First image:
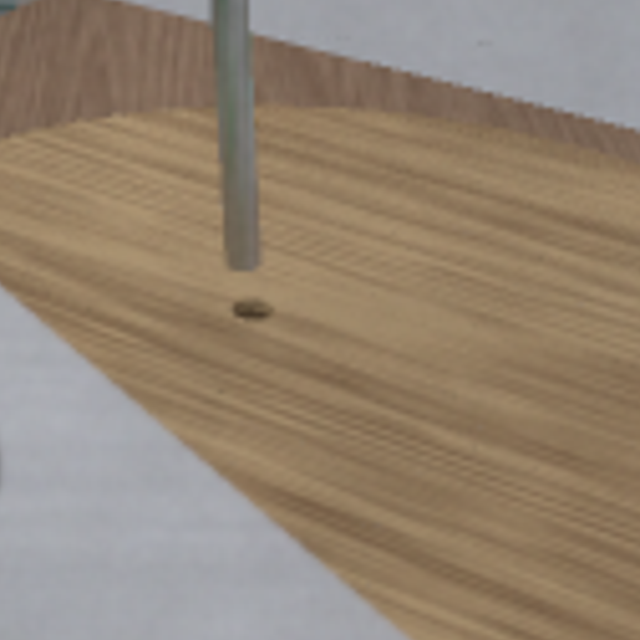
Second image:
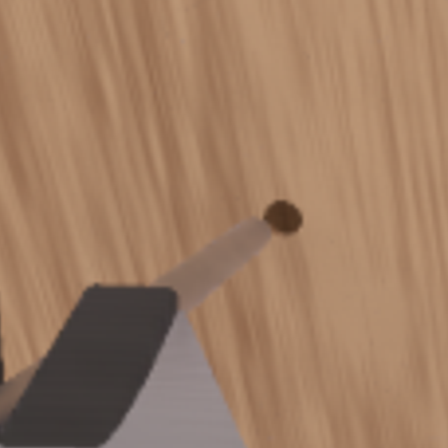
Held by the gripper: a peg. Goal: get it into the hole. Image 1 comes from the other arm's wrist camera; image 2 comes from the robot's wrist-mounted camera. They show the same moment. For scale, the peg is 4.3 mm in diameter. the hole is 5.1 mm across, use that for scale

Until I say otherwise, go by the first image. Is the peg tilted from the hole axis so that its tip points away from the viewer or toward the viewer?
Toward

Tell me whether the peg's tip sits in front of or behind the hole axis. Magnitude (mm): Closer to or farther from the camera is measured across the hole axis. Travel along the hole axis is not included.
In front, 2 mm

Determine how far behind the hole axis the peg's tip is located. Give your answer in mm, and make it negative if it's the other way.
-2

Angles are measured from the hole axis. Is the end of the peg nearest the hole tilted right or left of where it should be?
right

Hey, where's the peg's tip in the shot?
(243, 264)

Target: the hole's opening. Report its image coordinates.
(253, 309)

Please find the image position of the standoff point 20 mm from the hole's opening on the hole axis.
(262, 157)

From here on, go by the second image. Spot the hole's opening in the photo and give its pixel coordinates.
(283, 218)

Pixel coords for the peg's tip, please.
(254, 233)

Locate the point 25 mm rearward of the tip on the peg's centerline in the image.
(194, 279)

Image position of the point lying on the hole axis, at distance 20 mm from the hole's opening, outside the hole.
(244, 273)

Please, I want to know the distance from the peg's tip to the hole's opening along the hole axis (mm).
7 mm

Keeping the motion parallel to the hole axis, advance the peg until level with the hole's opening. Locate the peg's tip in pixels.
(266, 217)

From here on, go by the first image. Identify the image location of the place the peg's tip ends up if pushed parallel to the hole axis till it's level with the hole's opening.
(240, 315)

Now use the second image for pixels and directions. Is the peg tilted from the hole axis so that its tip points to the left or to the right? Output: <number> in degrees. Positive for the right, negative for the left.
-1
